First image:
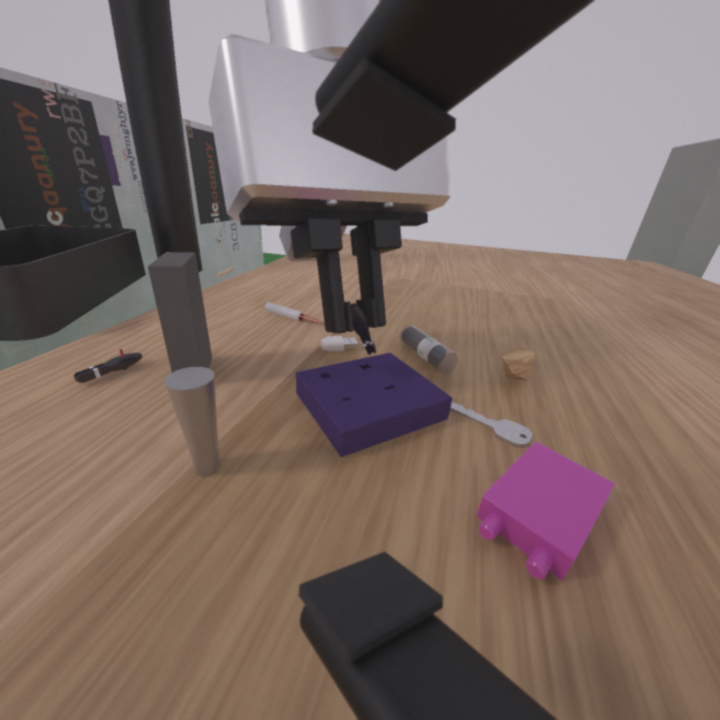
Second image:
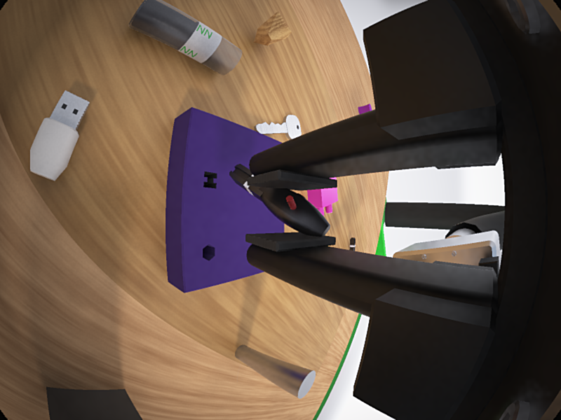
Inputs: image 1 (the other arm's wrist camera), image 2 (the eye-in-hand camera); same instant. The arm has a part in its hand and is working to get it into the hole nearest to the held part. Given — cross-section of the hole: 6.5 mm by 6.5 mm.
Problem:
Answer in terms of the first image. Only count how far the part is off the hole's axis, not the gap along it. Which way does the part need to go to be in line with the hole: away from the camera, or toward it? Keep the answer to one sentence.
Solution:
It needs to go away from the camera.
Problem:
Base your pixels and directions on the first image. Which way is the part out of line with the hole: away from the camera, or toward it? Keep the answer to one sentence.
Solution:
It is out of line toward the camera.
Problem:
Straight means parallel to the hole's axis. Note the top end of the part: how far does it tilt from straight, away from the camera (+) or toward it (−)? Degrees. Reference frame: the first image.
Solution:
-23°
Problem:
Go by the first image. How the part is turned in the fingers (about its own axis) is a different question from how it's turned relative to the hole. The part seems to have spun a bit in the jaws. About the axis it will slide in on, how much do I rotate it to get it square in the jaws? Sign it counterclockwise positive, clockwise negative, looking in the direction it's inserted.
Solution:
26°
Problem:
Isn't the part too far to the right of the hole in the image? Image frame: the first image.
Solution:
Yes
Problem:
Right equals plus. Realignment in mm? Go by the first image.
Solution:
-3.8 mm
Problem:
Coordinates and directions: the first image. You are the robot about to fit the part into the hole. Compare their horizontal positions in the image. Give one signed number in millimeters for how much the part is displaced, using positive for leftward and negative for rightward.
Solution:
-3.8 mm
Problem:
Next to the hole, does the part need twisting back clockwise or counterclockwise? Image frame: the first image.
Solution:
counterclockwise
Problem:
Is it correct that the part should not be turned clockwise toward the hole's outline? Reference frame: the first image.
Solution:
Yes
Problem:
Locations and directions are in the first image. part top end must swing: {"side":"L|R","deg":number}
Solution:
{"side":"R","deg":21}
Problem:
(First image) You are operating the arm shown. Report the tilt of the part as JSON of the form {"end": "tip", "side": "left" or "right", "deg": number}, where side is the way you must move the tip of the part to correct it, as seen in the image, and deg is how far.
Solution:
{"end": "tip", "side": "left", "deg": 21}
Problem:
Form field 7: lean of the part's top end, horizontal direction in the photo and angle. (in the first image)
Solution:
Left, 21°
